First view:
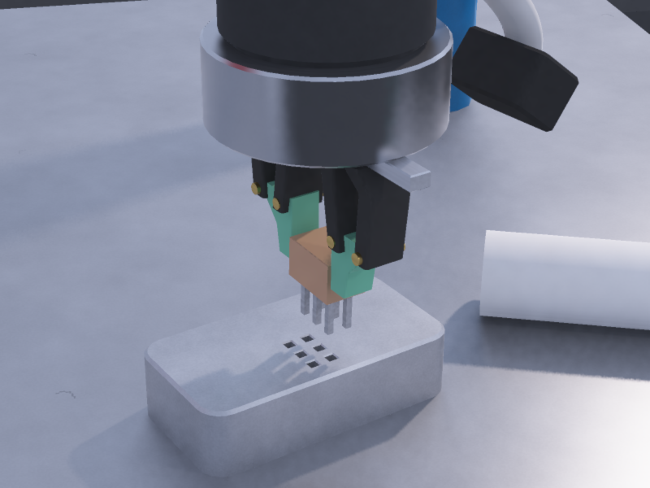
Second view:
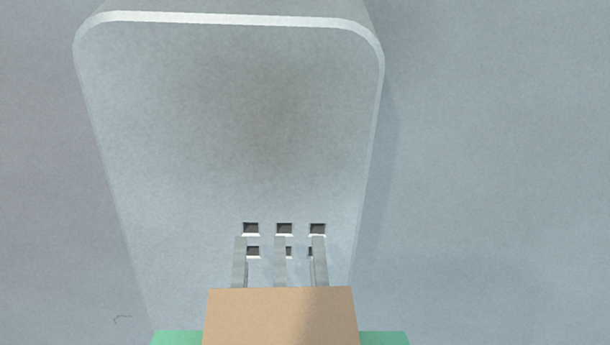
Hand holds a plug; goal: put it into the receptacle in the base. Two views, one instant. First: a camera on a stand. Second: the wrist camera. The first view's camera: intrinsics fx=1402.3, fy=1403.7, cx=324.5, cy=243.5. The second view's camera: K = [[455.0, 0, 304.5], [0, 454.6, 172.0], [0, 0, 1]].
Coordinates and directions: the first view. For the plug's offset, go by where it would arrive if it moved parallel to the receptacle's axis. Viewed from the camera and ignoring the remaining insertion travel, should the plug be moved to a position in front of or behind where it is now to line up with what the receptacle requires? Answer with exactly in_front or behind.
in_front

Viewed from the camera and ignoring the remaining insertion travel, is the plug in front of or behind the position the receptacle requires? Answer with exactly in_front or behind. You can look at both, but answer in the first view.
behind

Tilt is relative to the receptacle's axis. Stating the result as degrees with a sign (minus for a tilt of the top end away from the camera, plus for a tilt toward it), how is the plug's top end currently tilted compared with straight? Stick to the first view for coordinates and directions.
+2°

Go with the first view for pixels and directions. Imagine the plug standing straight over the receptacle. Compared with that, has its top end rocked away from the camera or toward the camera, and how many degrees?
Toward the camera, 2 degrees.

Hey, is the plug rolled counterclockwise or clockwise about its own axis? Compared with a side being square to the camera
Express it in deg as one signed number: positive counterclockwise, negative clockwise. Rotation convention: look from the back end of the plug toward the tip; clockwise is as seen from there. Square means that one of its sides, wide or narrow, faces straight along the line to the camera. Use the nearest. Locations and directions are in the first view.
35

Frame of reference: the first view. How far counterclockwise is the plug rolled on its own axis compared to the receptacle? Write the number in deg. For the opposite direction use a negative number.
0

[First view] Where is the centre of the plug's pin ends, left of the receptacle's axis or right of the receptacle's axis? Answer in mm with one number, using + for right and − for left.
5.7

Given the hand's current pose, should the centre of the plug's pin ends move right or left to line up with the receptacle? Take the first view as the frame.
Left

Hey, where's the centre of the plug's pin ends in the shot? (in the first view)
[325, 319]

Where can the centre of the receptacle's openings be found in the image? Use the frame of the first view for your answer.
[310, 350]

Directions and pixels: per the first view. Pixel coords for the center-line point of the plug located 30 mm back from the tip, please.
[327, 249]

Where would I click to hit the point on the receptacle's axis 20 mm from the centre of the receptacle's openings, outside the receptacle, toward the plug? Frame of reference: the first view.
[310, 304]

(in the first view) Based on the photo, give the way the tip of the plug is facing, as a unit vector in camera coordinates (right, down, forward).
[-0.03, 0.87, 0.49]

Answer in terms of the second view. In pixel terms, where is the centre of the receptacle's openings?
[284, 241]

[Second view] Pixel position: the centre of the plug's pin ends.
[279, 252]

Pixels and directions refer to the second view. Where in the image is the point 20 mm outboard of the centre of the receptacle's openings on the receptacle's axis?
[282, 311]

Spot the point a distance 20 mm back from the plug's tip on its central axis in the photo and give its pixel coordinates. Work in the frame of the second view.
[280, 335]

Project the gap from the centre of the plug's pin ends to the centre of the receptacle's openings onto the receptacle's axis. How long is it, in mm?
10.5 mm

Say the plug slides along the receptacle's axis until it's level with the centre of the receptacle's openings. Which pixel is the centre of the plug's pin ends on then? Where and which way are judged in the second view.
[280, 219]

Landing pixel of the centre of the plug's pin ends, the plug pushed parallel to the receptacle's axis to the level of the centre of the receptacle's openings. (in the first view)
[325, 343]
